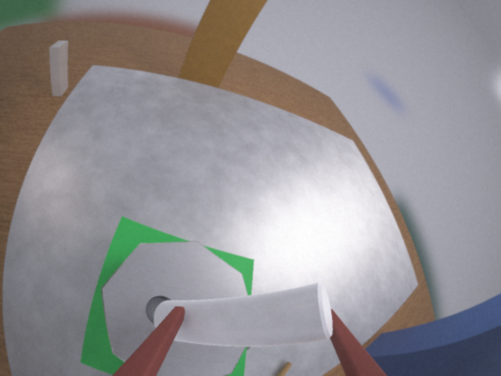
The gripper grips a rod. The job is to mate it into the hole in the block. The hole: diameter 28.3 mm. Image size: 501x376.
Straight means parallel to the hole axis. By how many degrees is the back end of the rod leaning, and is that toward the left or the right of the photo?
34°, toward the right.
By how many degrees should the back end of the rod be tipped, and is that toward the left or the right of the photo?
34°, toward the left.
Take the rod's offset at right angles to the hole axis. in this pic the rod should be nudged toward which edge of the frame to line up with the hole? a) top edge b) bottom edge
a
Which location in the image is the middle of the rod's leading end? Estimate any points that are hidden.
(168, 319)
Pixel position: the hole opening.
(161, 311)
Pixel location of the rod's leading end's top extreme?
(169, 302)
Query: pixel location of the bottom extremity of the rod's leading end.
(168, 337)
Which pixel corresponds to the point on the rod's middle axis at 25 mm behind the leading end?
(195, 321)
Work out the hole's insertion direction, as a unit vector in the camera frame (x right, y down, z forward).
[-0.47, 0.53, 0.71]
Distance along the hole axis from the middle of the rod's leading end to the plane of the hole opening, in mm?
Hard to tell from nearly end-on: roughly 38 to 59 mm. A look from the side would settle it.
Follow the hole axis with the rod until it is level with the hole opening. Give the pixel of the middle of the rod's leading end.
(163, 317)
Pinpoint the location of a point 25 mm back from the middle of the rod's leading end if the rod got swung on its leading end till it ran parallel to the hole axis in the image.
(173, 322)
